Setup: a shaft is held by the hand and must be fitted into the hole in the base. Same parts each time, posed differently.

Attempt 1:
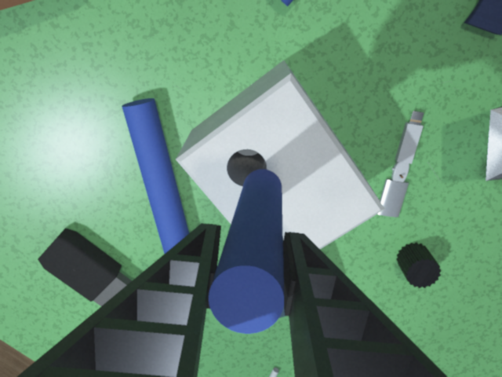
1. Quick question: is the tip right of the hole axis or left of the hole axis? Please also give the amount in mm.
right, 6.6 mm
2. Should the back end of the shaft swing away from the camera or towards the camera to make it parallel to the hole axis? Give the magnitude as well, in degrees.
away, 7°
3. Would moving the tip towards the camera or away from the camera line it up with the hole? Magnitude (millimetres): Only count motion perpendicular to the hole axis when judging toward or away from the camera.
towards, 7.7 mm
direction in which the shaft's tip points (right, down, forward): [0.06, -0.26, 0.96]

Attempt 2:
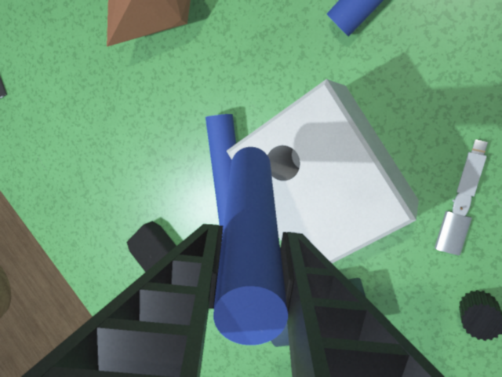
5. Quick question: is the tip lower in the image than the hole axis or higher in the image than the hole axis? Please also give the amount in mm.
higher, 3.2 mm
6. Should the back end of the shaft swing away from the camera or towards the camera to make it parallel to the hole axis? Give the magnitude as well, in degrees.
away, 16°
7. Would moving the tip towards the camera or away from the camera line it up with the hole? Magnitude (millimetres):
towards, 4.3 mm
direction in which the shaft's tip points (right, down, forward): [0.00, -0.41, 0.91]

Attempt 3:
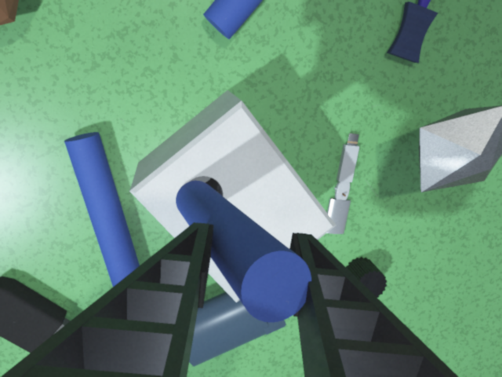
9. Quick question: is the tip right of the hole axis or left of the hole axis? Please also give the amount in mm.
left, 3.4 mm
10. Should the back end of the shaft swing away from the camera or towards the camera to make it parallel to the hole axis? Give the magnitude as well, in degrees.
away, 6°
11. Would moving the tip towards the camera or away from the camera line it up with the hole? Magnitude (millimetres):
towards, 0.5 mm
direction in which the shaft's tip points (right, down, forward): [-0.31, -0.18, 0.93]

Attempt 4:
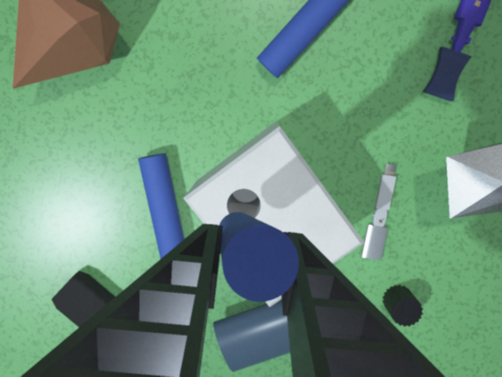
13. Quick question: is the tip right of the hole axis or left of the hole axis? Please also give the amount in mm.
left, 1.9 mm
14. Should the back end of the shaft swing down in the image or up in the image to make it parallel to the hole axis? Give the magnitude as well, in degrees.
down, 13°
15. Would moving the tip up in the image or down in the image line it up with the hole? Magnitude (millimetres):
up, 3.8 mm
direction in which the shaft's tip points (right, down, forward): [-0.09, 0.02, 1.00]

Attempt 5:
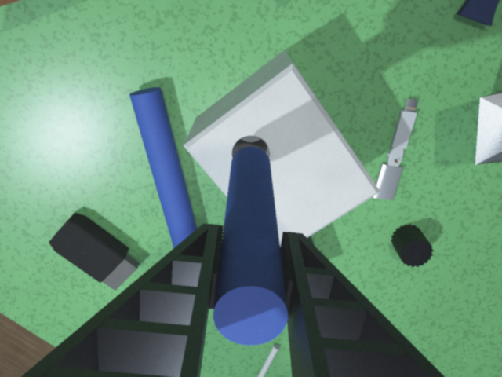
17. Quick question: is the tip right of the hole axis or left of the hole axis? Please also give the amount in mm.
0.0 mm
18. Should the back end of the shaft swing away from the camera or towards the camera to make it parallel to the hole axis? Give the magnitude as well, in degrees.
0°
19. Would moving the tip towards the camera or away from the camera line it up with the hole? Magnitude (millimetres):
0.0 mm
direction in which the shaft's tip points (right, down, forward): [0.00, -0.41, 0.91]

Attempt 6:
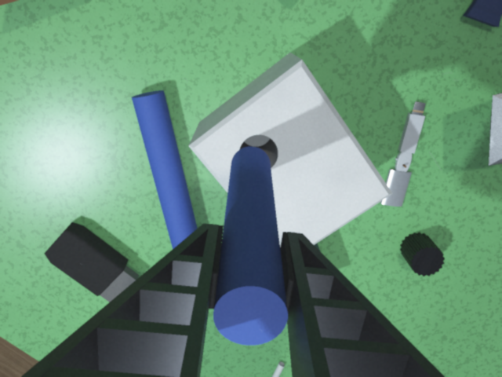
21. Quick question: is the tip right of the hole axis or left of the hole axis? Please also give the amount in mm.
left, 3.6 mm
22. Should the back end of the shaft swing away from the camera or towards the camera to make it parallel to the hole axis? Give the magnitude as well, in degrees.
towards, 3°
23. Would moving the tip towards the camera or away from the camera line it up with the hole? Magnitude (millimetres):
towards, 2.3 mm
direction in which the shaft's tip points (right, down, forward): [0.00, -0.41, 0.91]

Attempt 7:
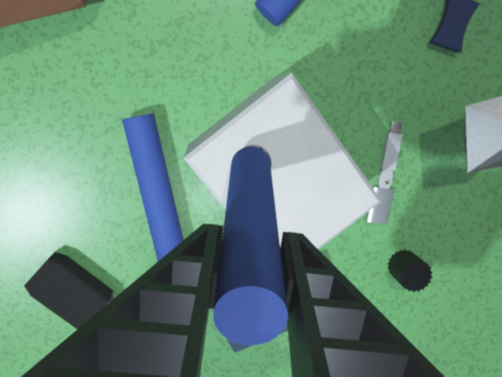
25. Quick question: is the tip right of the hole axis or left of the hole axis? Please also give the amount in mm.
left, 1.8 mm
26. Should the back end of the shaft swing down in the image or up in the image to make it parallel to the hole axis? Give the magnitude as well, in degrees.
up, 11°
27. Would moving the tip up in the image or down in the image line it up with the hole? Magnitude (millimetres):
down, 1.2 mm
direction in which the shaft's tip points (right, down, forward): [0.00, -0.41, 0.91]

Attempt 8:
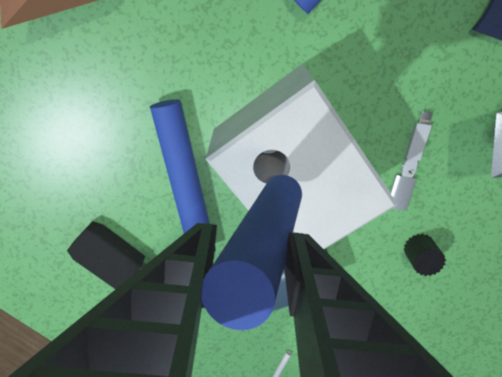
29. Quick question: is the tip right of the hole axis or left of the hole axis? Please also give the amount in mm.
right, 3.1 mm
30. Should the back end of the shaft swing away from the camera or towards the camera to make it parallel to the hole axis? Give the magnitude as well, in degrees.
away, 12°
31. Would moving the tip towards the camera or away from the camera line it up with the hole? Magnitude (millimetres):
towards, 5.5 mm
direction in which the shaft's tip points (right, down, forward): [0.18, -0.23, 0.96]
